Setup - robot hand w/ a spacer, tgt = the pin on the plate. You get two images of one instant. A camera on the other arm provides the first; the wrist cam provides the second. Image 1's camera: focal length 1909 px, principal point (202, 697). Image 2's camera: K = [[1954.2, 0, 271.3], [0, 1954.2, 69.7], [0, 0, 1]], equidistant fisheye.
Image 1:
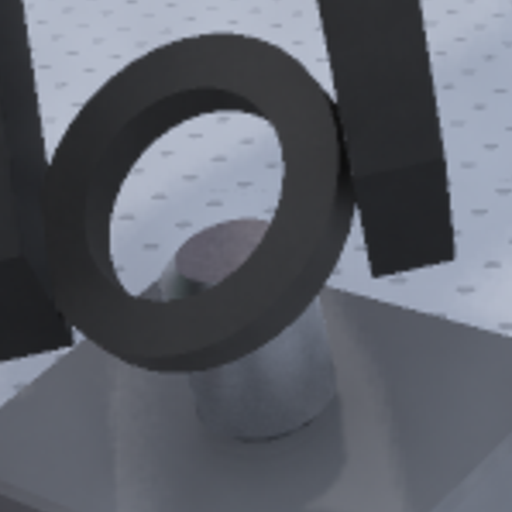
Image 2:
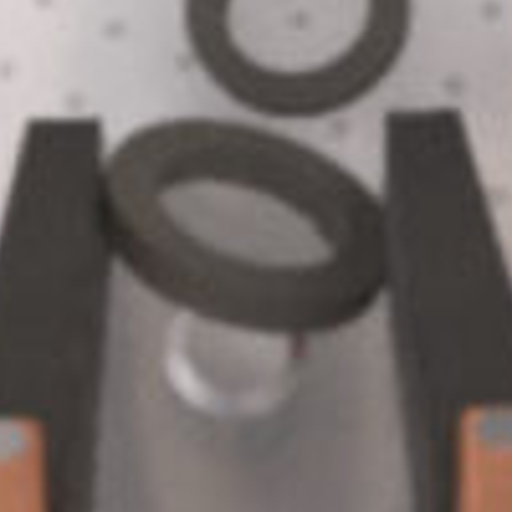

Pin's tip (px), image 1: (229, 249)
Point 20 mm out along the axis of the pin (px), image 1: (178, 51)
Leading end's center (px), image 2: (240, 240)
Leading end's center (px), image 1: (204, 214)
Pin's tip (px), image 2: (235, 343)
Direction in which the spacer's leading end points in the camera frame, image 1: [0.46, 0.19, 0.87]
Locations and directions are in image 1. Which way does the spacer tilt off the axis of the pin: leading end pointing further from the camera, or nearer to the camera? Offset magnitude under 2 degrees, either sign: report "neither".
Further
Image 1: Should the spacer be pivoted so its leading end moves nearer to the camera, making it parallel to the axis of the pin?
Yes
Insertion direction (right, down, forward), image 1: [0.23, 0.70, 0.68]
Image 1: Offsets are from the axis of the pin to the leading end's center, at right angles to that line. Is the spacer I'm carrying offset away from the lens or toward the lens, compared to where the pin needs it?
It's offset toward the lens.
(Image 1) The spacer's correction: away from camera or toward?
Away from the camera.
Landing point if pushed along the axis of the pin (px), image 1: (225, 294)
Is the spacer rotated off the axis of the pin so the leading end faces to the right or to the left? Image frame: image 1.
Right
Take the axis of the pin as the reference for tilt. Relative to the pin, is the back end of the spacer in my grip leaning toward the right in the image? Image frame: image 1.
No
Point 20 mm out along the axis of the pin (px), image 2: (232, 262)
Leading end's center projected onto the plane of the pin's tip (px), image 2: (241, 274)
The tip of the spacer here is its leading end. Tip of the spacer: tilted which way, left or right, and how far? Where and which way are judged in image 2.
17.6° to the left
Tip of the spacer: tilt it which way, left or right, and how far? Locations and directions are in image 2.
17.6° to the right
